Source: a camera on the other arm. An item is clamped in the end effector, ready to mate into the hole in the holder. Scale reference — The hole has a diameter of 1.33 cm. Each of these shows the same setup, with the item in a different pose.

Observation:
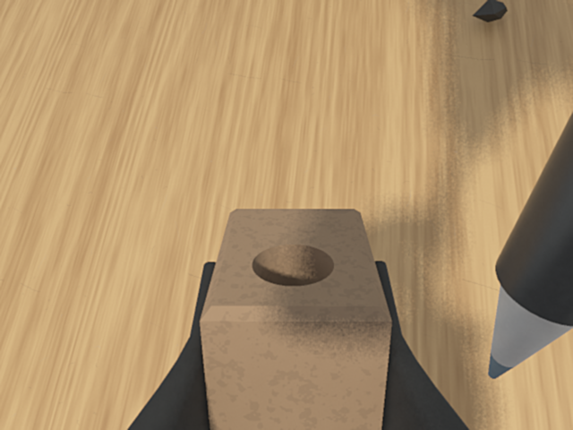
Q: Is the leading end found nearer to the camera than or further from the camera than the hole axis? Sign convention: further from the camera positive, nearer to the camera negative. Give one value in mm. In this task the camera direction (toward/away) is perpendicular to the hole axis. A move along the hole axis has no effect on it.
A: -20.6

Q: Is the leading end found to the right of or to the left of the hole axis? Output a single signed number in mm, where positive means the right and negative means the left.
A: 27.4

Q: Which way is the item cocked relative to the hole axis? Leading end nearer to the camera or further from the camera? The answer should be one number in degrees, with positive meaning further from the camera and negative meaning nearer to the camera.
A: 12

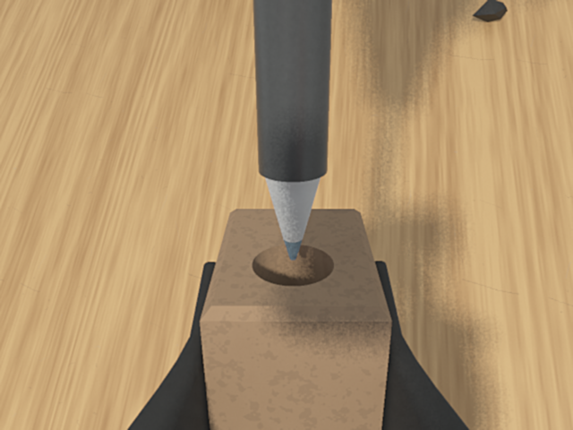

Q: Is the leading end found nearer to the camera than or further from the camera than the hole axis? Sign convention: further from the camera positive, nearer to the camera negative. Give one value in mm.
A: 0.0

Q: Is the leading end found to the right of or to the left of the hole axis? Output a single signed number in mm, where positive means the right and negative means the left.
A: 0.0

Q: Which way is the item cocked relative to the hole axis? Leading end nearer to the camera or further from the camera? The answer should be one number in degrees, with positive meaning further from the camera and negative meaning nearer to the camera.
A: 0

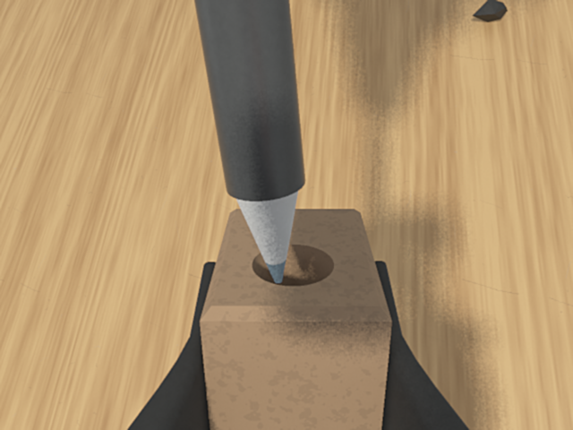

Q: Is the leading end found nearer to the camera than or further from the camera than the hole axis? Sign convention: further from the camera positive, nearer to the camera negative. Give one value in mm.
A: -9.5

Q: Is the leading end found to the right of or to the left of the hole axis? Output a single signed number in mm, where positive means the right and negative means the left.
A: -2.2

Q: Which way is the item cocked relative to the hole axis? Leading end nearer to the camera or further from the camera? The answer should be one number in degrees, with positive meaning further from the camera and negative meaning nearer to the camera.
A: 2
